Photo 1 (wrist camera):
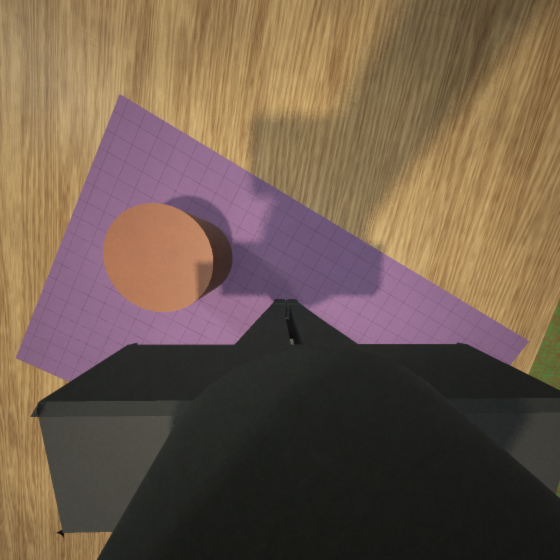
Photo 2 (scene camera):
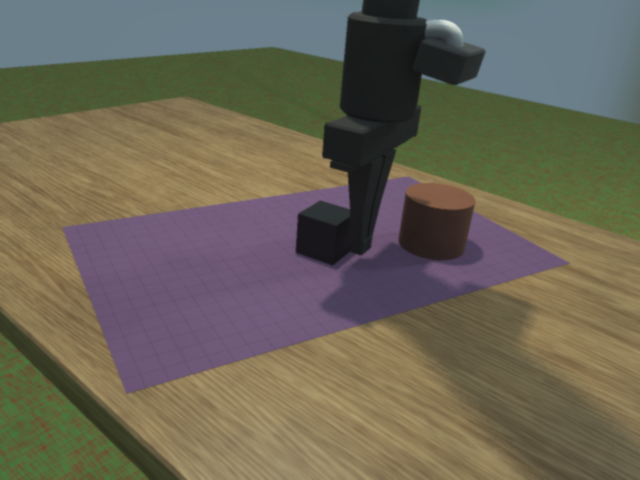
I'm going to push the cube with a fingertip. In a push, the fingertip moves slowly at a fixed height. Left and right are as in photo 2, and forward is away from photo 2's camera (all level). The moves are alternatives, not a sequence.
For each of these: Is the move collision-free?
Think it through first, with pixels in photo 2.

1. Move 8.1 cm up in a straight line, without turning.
Path of the gripper's tip: (360, 249) to (370, 168)
Height above the table: 1.4 cm to 9.5 cm
Nothing is in the way.
Answer: Yes.

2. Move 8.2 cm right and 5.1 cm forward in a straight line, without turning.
Path of the gripper's tip: (360, 249) to (436, 231)
Height above the table: 1.4 cm to 1.4 cm
After 4.0 cm, a finger hits the cylinder at (412, 199).
Answer: No.

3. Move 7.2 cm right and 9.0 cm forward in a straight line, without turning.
Path of the gripper's tip: (360, 249) to (420, 216)
Height above the table: 1.4 cm to 1.4 cm
After 4.8 cm, a finger hits the cylinder at (406, 193).
Answer: No.
